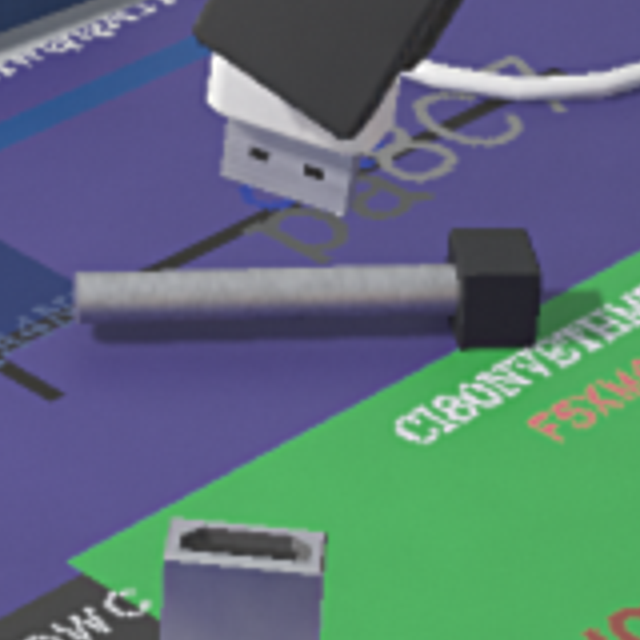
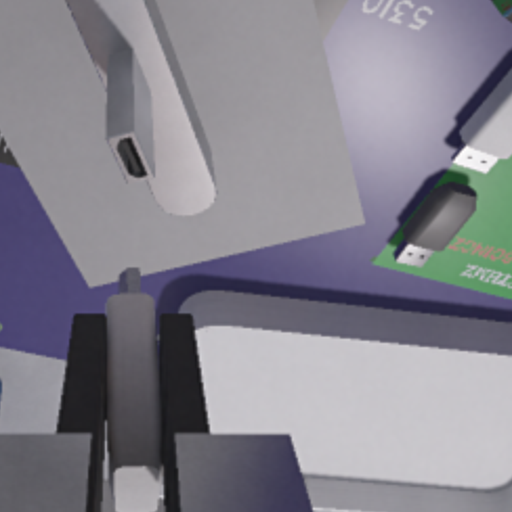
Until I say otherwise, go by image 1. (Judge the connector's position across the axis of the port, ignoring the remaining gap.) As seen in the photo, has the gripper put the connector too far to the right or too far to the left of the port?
It has put it too far to the right.
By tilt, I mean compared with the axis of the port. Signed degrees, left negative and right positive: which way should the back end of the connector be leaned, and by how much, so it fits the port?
-3°
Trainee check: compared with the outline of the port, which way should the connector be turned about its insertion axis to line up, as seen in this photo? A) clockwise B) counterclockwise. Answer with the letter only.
B
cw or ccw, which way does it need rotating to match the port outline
ccw
